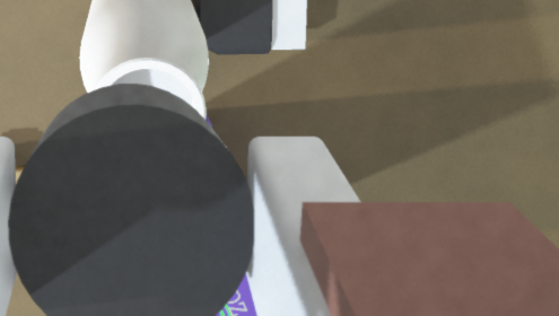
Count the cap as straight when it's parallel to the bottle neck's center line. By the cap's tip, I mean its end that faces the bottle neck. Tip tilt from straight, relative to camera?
11° away from the camera.
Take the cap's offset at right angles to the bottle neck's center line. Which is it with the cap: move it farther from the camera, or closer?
Move it farther from the camera, 3.7 mm.
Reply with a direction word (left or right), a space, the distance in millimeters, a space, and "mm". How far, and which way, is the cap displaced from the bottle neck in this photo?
left 3.7 mm
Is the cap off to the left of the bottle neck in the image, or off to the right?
It's off to the left.
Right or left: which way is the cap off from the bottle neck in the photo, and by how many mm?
Left, 3.7 mm
